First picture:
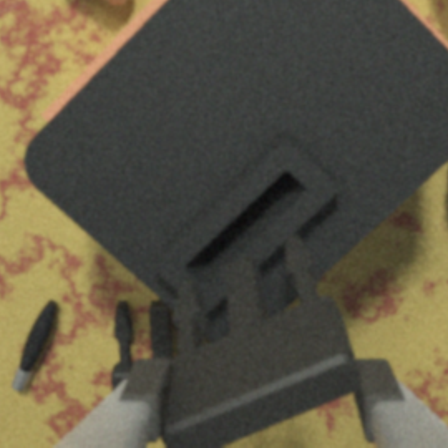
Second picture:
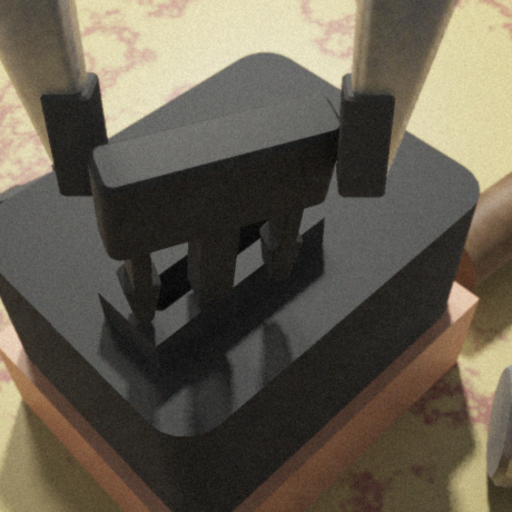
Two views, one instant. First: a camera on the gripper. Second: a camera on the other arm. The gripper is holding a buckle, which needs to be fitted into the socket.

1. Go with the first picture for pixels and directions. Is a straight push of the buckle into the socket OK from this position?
No. Tilt the buckle's tail end 6° to the left and 7° nearer to the camera, pivoting on its leading end. Turn it 22° anticlockwise, as seen from its tail end. Move the buckle 9.9 mm nearer to the camera. Then guide it straight in.

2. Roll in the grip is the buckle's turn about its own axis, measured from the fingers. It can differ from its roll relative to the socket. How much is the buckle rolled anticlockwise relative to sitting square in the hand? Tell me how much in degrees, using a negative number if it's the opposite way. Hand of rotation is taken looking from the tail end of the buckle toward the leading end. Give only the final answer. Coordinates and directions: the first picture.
23
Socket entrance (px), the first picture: [244, 229]
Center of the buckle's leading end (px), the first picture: [242, 269]
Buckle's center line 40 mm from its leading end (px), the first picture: [259, 390]
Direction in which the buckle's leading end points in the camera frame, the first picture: [-0.10, -0.33, 0.94]
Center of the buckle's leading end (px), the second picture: [209, 286]
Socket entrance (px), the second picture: [215, 252]
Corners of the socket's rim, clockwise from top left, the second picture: [135, 291], [264, 198], [289, 216], [159, 313]
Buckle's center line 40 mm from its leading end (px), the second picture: [218, 161]
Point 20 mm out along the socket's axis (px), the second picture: [209, 185]
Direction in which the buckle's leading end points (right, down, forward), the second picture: [-0.09, 0.49, 0.86]
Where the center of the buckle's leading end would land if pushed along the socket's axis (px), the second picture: [210, 290]
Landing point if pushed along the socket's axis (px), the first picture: [243, 266]

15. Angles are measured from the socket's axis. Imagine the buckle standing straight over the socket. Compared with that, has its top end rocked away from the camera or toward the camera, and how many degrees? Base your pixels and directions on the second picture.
Toward the camera, 8 degrees.
